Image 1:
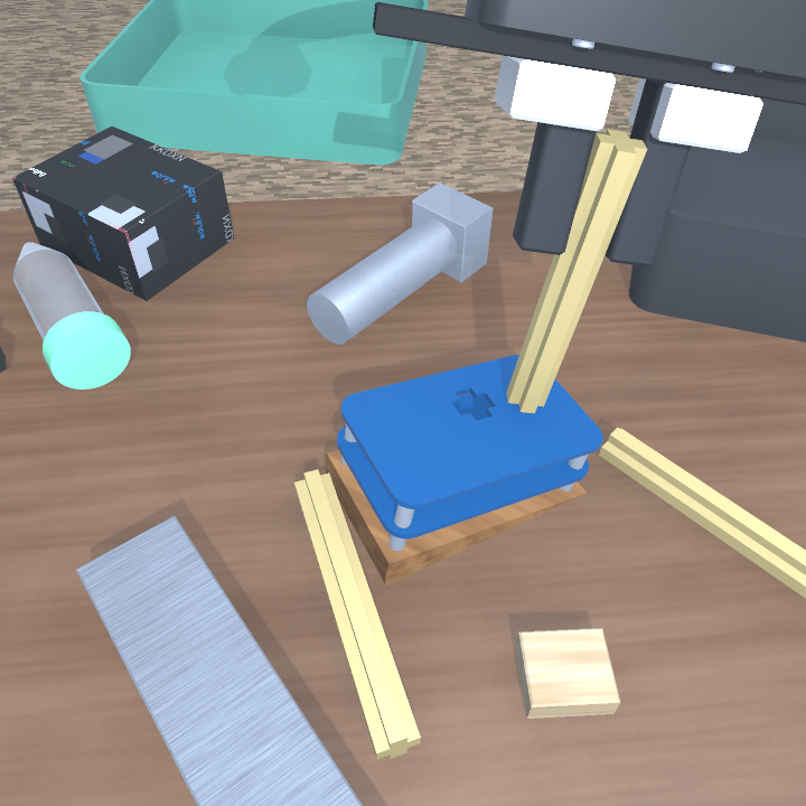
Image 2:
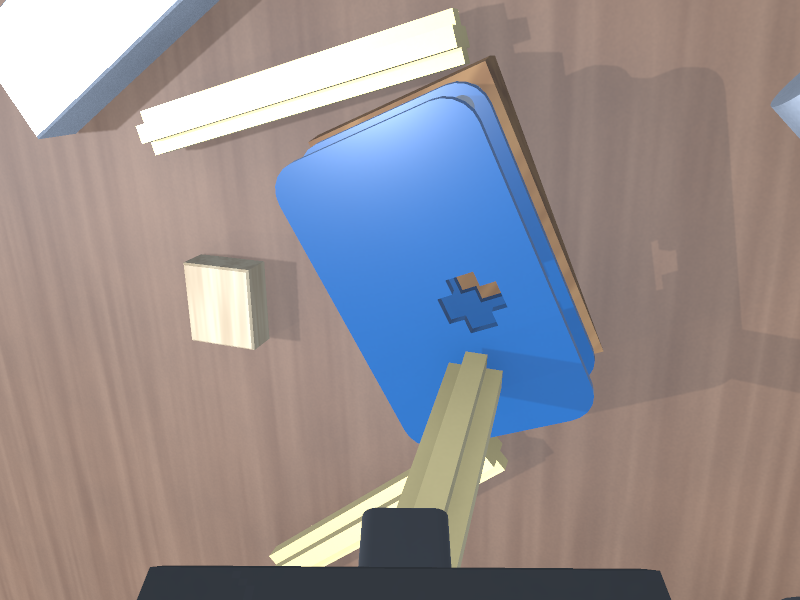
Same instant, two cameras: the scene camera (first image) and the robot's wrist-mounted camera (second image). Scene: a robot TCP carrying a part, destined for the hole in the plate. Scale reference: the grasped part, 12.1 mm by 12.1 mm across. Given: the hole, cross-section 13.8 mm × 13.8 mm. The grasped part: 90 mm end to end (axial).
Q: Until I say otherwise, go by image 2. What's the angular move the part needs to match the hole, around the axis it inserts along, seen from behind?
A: 27 degrees counterclockwise
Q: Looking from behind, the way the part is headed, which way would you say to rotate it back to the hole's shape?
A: Counterclockwise.
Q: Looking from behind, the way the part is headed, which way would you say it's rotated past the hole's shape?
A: Clockwise.
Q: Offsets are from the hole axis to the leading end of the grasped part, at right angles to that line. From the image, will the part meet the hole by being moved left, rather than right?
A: Yes
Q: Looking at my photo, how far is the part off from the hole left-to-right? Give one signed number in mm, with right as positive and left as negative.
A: +5 mm
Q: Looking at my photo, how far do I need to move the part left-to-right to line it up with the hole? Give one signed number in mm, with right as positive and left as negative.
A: -5 mm
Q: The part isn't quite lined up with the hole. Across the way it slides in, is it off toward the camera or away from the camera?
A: away
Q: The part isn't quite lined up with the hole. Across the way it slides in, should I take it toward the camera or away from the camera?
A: toward
